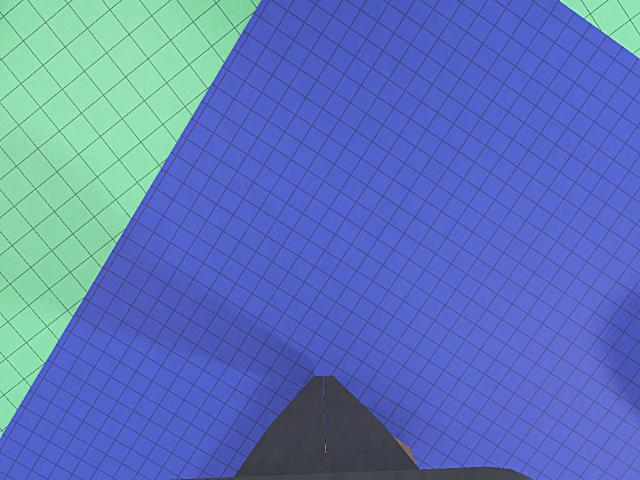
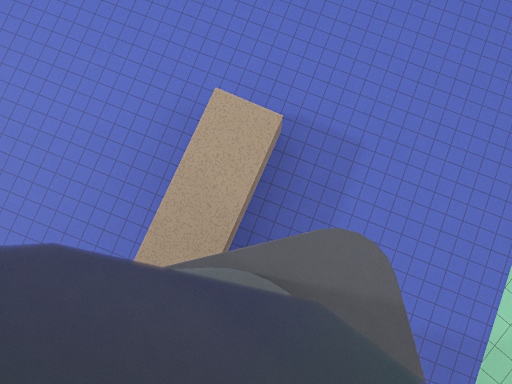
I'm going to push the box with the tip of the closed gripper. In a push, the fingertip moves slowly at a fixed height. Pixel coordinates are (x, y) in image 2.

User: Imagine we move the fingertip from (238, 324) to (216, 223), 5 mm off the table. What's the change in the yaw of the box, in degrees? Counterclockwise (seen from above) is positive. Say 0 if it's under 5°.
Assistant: -28
